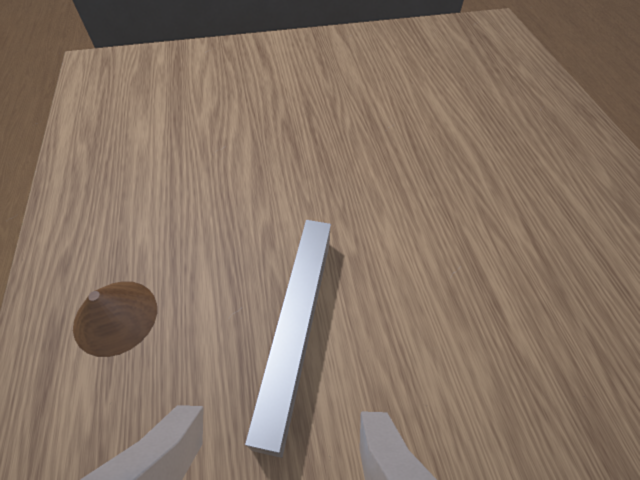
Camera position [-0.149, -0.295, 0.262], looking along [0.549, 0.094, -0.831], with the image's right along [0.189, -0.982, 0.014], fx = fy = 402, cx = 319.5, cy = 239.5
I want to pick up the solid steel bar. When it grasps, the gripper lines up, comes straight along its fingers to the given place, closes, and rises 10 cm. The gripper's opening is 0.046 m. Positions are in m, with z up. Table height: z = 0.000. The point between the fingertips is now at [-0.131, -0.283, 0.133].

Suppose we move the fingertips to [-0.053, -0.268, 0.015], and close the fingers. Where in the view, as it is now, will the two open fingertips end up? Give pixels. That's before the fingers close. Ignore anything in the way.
[265, 324] and [336, 326]

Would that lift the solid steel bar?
Yes
